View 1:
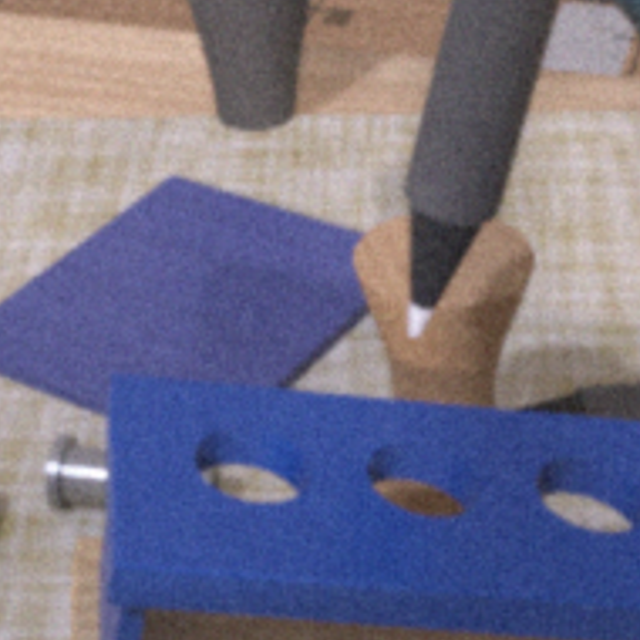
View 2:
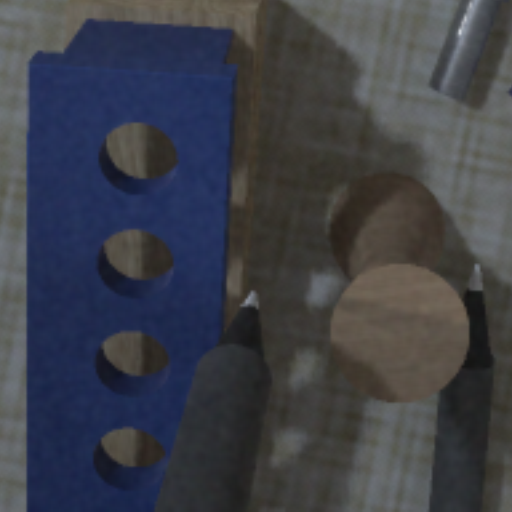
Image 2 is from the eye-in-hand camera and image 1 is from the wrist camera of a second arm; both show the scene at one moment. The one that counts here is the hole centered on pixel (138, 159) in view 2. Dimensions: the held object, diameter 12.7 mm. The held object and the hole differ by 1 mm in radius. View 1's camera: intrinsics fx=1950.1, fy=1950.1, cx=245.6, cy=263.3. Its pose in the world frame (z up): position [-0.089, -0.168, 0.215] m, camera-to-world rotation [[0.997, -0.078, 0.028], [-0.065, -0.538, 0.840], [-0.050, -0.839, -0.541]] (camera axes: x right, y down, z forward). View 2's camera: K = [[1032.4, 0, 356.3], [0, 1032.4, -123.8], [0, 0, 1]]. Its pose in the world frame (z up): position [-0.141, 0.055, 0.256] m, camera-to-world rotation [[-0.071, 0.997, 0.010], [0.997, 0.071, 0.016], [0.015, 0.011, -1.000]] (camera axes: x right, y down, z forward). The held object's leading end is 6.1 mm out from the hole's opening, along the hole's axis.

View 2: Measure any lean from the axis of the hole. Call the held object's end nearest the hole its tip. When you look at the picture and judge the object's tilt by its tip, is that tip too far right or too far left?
The tip is too far right.

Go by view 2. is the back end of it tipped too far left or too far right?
left

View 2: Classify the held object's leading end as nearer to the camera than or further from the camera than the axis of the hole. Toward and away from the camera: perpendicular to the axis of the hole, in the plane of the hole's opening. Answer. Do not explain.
further

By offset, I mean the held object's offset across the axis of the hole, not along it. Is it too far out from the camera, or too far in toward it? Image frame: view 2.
Too far out from the camera, 17.4 mm.
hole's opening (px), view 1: (252, 463)
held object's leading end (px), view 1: (414, 334)
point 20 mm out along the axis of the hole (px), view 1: (280, 331)
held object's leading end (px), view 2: (253, 294)
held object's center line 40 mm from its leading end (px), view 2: (213, 461)
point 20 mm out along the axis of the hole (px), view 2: (113, 217)
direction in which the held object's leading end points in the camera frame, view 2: [0.05, -0.22, 0.97]
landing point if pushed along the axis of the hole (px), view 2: (256, 275)
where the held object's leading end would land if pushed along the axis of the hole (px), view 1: (405, 371)

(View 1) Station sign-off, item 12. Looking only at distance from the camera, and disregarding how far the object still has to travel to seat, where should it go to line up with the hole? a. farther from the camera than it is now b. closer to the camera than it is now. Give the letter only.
b

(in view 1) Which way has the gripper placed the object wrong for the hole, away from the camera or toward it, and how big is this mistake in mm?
Away from the camera, 27.8 mm.
